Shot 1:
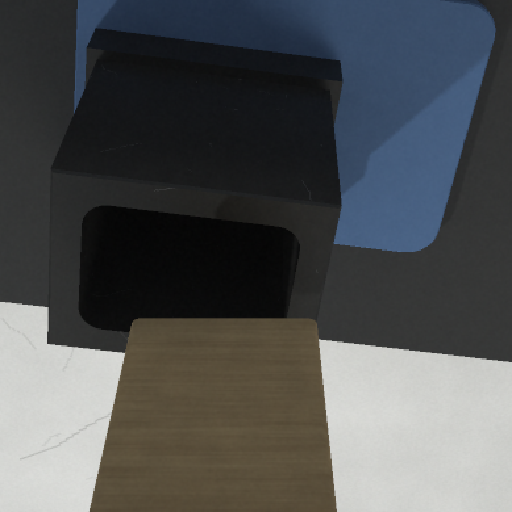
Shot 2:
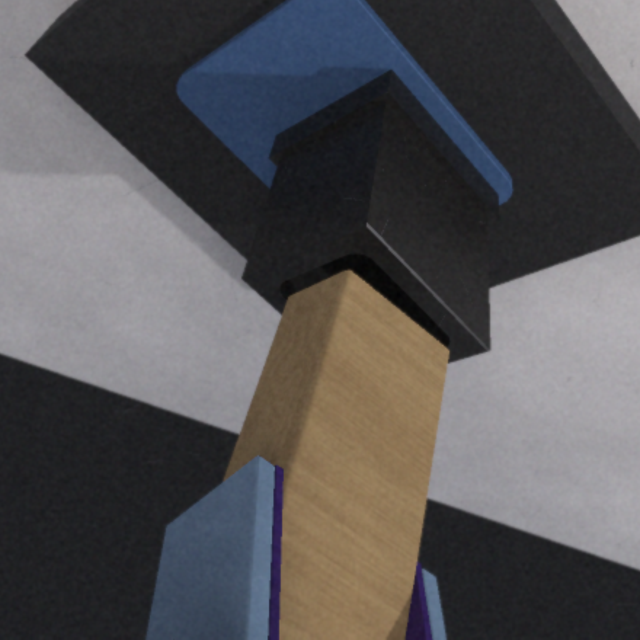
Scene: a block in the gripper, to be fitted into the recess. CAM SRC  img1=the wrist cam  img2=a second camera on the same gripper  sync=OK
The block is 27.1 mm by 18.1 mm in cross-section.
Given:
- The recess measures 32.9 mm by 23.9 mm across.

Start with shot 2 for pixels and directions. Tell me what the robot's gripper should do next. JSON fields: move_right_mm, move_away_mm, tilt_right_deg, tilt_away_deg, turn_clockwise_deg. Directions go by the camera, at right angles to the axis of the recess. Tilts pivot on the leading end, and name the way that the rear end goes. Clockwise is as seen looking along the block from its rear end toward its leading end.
{"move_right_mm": -0.9, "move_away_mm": 10.9, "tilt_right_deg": 5, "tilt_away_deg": -4, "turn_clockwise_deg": 8}
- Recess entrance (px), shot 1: (186, 280)
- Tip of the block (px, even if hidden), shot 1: (225, 366)
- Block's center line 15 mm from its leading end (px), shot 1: (221, 431)
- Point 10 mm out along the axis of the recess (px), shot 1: (180, 321)
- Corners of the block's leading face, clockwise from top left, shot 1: (137, 320), (311, 320), (309, 411), (143, 411)
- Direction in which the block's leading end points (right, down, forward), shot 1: [0.00, -0.42, 0.91]
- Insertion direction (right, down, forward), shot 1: [0.02, -0.53, 0.85]
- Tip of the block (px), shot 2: (368, 321)
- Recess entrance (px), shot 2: (364, 315)
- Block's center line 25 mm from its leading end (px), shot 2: (336, 447)
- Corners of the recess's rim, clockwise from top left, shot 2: (272, 286), (361, 248), (457, 345), (366, 373)
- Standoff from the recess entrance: 9.7 mm
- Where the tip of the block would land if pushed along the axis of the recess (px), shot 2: (373, 282)
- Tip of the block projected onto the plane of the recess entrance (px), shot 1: (228, 325)
